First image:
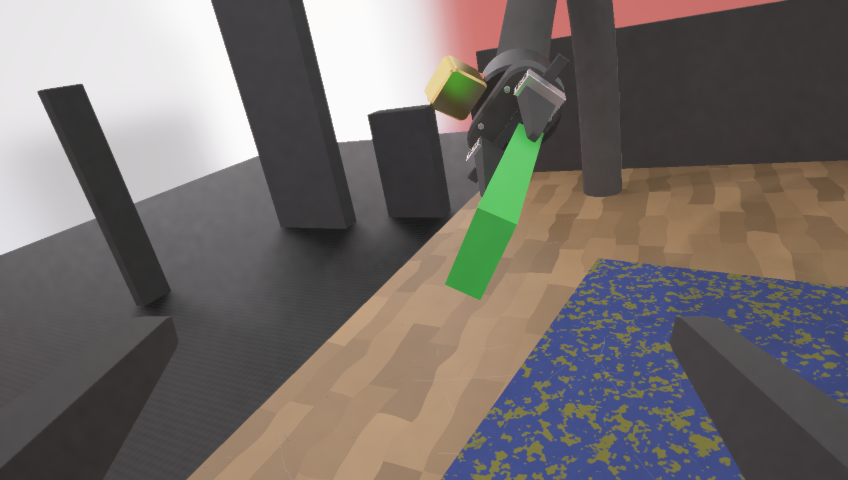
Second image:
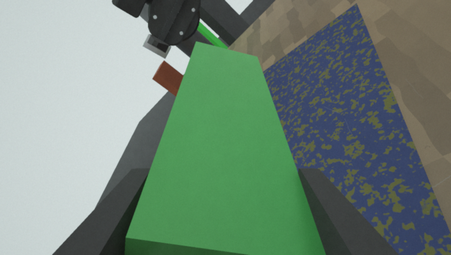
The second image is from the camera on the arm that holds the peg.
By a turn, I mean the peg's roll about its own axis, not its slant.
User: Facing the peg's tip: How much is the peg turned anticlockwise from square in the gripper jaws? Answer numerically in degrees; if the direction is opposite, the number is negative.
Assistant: 14.1

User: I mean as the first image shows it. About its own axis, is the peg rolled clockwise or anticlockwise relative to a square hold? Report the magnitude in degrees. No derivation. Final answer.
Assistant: 14.1° anticlockwise
